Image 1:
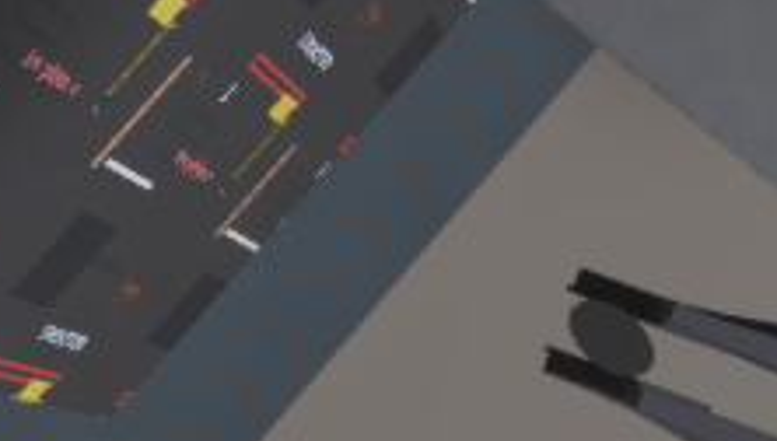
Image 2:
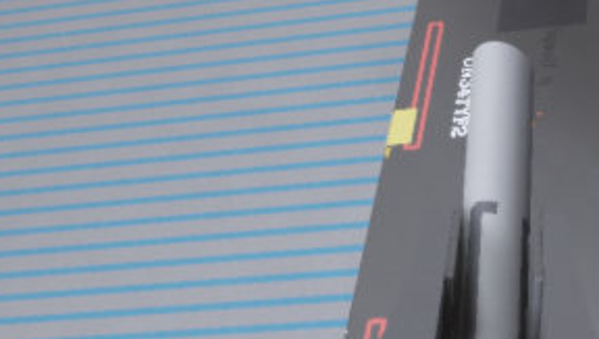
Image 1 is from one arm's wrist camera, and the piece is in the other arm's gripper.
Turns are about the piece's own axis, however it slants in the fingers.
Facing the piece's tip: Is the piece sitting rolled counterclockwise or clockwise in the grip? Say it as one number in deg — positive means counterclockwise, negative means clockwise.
-21
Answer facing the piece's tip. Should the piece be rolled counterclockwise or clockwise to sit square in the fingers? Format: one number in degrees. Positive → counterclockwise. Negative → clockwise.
21
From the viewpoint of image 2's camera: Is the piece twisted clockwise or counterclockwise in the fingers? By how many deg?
counterclockwise, 21°
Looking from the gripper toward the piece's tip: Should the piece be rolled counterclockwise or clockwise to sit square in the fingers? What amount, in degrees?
clockwise, 21°
